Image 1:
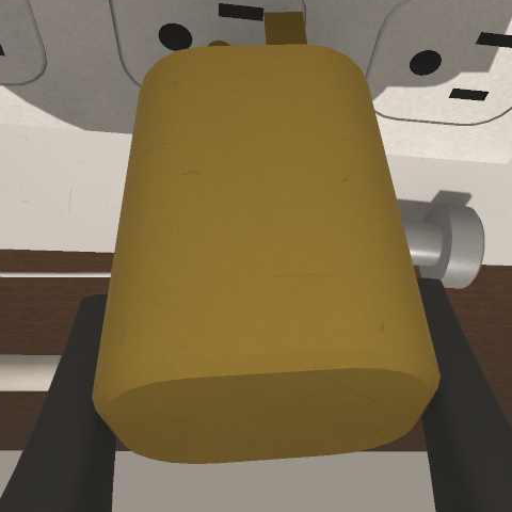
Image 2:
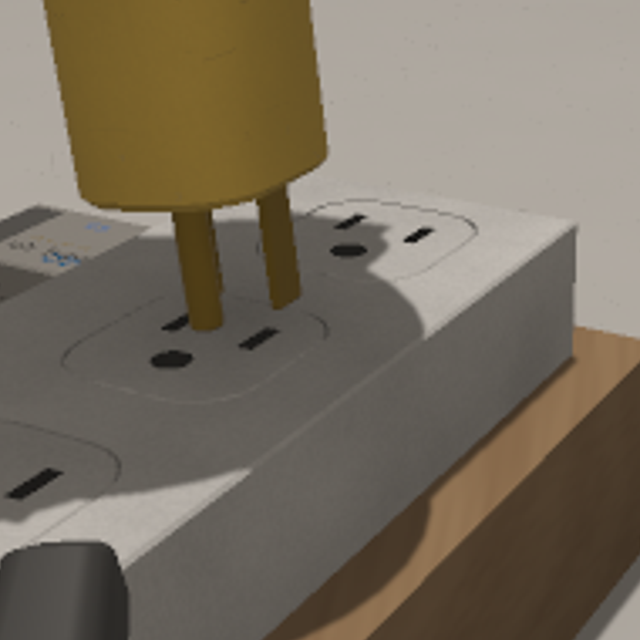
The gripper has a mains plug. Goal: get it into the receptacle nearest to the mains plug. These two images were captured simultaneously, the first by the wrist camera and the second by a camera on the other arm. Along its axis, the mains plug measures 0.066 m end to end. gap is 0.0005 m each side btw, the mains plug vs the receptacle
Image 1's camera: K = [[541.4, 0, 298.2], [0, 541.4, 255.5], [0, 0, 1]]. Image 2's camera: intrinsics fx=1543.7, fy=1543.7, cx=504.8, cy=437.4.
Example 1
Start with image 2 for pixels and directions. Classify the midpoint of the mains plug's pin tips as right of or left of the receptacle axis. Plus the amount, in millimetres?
right, 4.6 mm
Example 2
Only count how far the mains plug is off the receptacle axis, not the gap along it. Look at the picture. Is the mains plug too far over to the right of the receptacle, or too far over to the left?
right
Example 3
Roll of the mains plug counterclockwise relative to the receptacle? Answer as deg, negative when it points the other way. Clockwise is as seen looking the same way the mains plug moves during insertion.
6
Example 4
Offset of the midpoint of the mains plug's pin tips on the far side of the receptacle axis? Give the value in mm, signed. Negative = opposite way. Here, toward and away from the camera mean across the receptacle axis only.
6.1
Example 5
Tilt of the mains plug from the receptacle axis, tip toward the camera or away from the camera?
toward
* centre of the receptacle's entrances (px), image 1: [209, 41]
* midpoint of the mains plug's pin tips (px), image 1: [253, 50]
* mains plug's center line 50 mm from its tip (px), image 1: [265, 293]
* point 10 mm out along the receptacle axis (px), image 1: [205, 82]
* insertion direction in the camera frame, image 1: [-0.01, -0.87, 0.50]
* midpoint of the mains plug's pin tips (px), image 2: [229, 313]
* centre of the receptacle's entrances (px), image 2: [198, 343]
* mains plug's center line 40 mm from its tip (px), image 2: [184, 19]
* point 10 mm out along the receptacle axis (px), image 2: [191, 274]
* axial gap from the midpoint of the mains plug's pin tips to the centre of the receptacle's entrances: 1.4 mm
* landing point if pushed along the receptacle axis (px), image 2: [230, 323]
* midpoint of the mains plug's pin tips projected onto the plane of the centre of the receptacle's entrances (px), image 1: [253, 45]
